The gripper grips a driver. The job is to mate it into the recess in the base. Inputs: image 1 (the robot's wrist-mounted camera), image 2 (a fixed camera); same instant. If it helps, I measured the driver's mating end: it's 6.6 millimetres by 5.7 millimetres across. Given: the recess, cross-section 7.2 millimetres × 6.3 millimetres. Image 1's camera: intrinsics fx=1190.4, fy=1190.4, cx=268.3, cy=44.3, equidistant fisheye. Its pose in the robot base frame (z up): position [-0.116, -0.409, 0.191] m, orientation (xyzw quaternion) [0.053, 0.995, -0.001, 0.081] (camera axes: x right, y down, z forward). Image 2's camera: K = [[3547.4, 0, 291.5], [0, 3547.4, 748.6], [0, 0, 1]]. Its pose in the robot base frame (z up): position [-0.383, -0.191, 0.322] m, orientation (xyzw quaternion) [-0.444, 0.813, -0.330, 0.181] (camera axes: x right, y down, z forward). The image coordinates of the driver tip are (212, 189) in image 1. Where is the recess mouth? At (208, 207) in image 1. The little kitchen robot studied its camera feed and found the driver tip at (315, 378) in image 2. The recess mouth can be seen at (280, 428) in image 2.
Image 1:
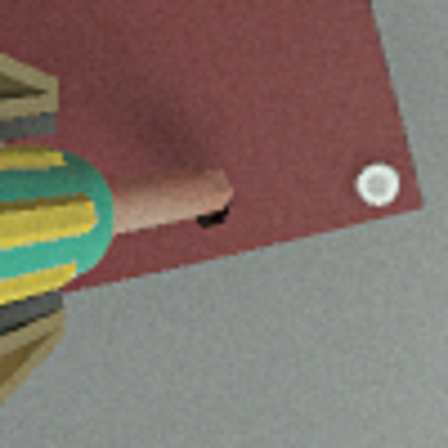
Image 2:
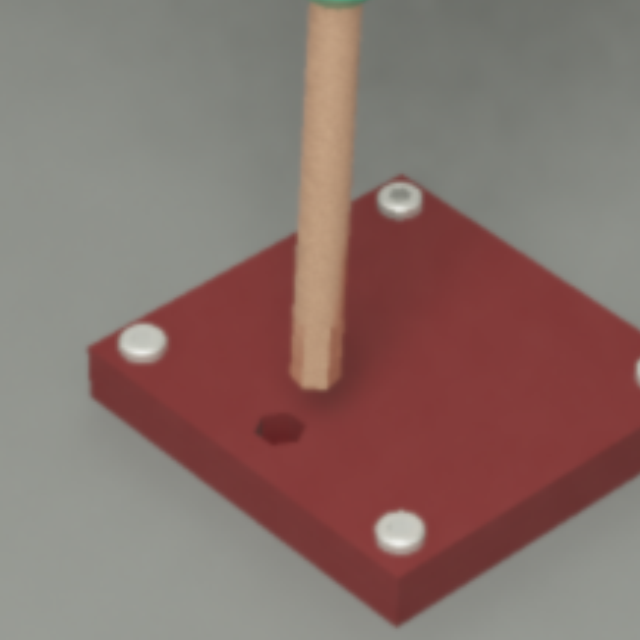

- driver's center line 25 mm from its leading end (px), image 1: (160, 198)
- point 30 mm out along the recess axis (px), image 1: (161, 238)
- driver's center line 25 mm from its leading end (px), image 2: (324, 217)
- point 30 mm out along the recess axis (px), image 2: (279, 251)
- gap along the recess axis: 9.2 mm
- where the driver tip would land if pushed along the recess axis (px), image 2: (315, 431)
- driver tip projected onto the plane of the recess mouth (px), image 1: (225, 182)
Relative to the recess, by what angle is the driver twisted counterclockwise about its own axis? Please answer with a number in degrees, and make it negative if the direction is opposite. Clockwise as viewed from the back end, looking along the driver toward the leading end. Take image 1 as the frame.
-15
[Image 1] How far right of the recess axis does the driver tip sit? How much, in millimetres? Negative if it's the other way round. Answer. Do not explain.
2.6
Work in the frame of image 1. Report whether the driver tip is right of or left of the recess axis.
right
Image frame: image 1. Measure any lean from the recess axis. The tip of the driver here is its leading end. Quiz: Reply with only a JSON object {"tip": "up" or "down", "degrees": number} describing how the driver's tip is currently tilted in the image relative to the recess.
{"tip": "down", "degrees": 5}
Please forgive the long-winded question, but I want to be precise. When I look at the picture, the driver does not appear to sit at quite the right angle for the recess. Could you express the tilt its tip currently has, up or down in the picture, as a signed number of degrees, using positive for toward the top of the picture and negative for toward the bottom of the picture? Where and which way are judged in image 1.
-5°
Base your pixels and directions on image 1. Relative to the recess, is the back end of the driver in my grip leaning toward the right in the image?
No
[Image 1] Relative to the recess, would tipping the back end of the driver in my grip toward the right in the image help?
Yes
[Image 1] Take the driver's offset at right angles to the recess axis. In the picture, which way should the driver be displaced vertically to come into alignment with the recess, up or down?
Down
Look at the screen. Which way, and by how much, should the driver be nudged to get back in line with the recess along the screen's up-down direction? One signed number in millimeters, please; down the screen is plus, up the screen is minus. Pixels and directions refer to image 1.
+4.0 mm
